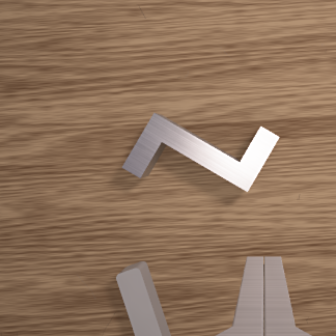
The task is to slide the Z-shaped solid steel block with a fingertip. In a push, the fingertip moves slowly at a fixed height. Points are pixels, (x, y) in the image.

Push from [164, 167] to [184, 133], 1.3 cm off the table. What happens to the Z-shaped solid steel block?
It slides, and turns clockwise by about 20° (seen from above).
